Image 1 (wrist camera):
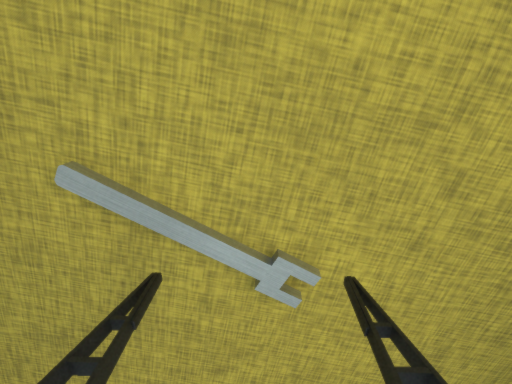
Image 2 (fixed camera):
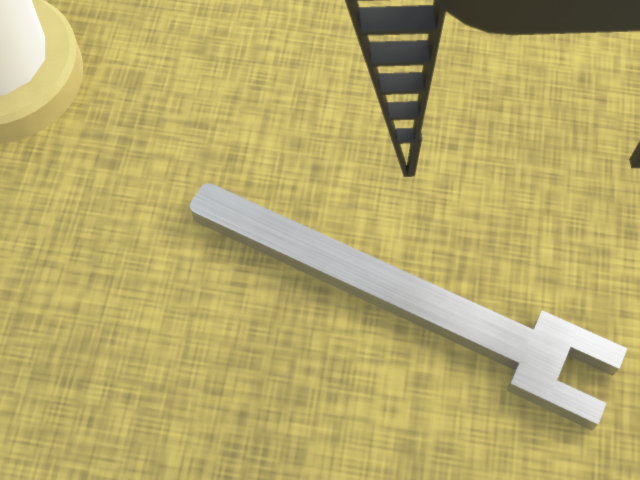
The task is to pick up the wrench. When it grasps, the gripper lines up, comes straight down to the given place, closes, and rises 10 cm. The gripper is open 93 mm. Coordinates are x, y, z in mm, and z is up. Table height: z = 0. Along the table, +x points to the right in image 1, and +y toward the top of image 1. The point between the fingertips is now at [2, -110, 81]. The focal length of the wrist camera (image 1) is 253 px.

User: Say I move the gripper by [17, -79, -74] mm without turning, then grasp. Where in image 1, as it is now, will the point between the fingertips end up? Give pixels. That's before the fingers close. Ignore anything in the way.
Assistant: [275, 291]

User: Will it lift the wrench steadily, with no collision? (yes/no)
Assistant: no

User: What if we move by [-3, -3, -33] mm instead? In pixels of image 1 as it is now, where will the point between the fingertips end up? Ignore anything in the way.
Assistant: [249, 245]

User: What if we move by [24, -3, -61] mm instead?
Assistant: [288, 224]
